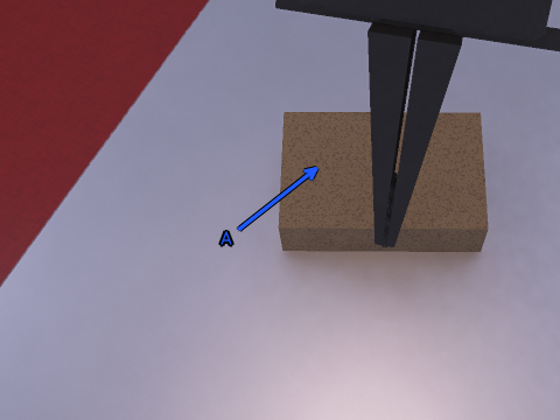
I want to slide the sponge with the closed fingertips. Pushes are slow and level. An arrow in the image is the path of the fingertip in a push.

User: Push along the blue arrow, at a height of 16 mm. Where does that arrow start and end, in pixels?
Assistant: From (239, 228) to (315, 168)

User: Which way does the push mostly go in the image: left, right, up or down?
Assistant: right

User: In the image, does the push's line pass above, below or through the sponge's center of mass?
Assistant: Above it

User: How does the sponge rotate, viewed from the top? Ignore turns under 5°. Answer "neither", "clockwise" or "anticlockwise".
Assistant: clockwise
